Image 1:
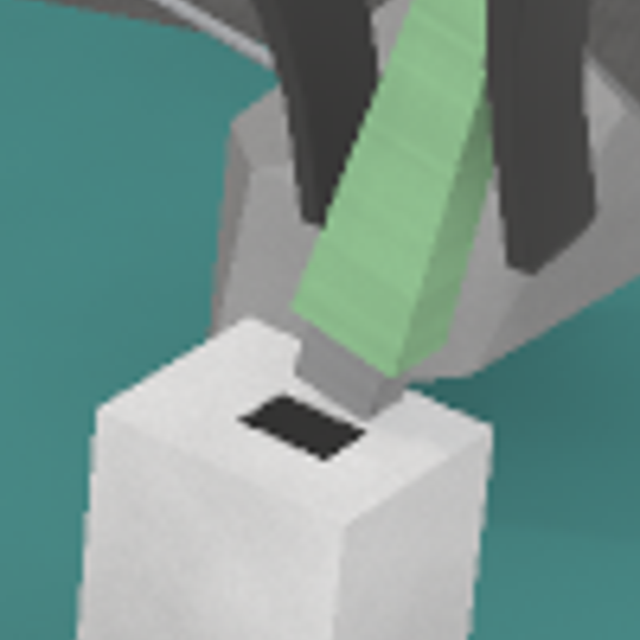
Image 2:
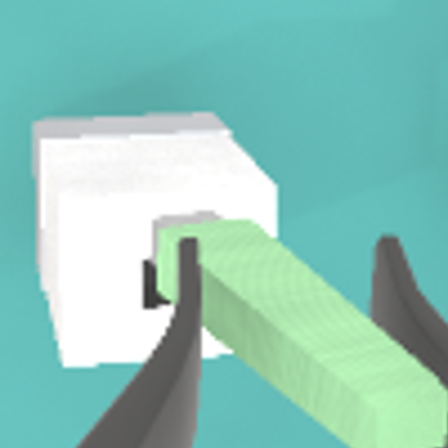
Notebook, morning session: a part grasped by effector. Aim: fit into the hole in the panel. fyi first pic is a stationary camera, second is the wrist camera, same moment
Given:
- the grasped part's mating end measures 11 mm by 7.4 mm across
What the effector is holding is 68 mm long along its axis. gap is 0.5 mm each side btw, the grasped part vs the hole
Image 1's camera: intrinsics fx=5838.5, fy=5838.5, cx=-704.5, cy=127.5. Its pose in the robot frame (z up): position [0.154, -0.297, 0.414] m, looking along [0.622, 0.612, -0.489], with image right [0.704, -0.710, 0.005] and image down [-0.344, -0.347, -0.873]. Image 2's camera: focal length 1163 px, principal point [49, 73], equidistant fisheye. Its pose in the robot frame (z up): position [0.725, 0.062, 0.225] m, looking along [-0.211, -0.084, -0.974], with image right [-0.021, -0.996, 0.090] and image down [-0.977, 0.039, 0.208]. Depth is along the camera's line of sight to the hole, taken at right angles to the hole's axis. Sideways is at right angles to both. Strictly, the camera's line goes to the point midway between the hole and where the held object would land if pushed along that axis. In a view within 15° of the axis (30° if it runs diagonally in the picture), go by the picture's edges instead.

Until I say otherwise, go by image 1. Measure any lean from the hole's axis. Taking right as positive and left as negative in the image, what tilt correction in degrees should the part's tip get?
10°
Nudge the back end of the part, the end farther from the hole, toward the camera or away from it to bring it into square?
Away from it
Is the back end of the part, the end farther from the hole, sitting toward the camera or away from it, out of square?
Toward the camera
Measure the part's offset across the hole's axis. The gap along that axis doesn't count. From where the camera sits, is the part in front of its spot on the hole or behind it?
behind
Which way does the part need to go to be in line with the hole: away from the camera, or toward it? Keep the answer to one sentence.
It needs to go toward the camera.
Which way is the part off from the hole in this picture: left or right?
right
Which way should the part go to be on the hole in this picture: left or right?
left
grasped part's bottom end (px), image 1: [347, 388]
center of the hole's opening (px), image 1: [303, 426]
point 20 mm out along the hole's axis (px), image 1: [318, 279]
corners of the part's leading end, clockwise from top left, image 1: [294, 375], [330, 353], [399, 401], [364, 423]
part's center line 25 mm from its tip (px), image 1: [401, 225]
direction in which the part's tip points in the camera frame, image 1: [-0.14, 0.78, 0.61]
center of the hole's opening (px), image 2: [179, 281]
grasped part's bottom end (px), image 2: [179, 233]
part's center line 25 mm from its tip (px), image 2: [247, 290]
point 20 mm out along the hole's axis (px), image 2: [205, 331]
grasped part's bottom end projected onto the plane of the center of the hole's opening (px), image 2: [178, 231]
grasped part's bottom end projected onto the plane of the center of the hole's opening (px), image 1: [346, 397]
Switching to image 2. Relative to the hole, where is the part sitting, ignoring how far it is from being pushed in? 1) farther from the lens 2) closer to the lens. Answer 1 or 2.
2
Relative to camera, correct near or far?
Far
